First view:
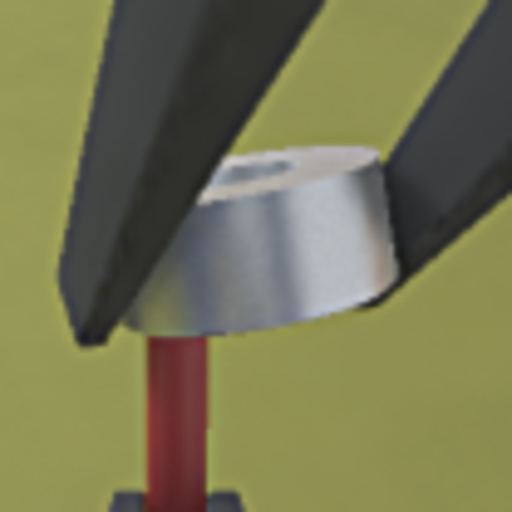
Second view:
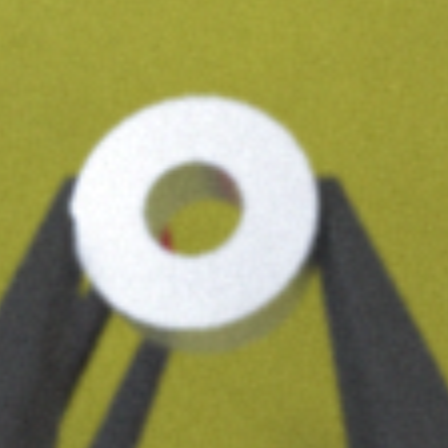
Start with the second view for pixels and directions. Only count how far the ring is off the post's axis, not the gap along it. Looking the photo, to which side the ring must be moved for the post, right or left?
Left
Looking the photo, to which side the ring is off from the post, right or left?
Right
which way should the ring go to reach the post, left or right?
left
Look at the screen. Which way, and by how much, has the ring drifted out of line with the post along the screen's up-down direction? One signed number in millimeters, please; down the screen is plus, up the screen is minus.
+2.1 mm
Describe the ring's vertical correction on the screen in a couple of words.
Move it up
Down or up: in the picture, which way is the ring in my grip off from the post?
down
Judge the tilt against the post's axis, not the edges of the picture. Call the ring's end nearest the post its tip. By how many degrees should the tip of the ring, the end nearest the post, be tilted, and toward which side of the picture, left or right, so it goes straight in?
8.0° to the left
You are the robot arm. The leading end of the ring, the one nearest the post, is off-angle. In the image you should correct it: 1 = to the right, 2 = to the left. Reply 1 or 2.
2
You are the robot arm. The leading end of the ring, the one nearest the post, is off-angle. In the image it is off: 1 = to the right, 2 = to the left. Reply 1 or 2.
1
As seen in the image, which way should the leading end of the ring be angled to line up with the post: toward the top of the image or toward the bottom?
top
